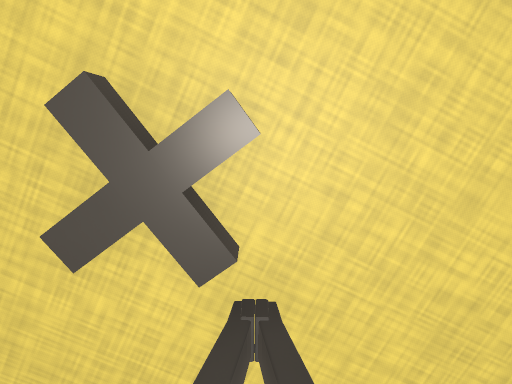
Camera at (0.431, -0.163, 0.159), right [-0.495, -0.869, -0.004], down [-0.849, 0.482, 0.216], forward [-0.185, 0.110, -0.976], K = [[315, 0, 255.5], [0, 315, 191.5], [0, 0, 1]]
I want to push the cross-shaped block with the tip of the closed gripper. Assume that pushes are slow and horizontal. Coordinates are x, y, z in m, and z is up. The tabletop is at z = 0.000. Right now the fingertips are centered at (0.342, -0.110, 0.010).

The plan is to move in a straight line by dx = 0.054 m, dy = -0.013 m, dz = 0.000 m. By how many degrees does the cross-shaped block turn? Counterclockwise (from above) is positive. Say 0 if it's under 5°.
14

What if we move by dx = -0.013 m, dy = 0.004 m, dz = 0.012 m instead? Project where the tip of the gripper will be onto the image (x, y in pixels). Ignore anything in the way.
(260, 357)

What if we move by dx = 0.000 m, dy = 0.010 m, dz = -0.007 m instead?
(240, 319)
